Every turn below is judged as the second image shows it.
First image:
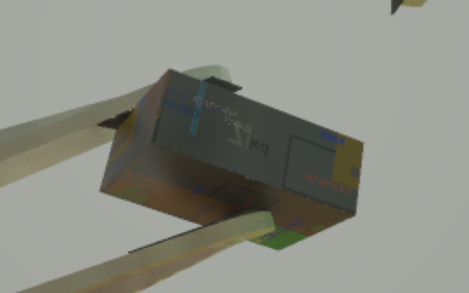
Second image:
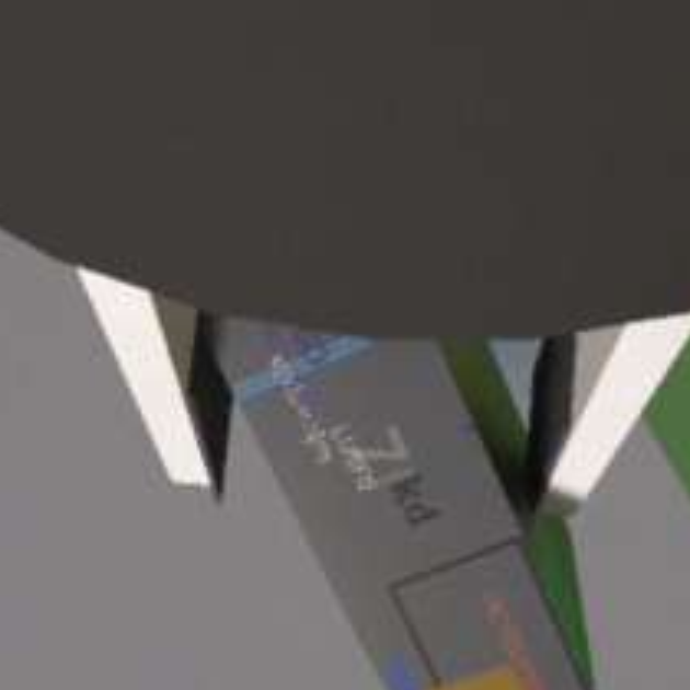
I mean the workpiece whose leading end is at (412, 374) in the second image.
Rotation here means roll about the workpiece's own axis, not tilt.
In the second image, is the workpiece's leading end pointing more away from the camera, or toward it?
away
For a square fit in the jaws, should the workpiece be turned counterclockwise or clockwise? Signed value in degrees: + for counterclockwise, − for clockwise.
-29
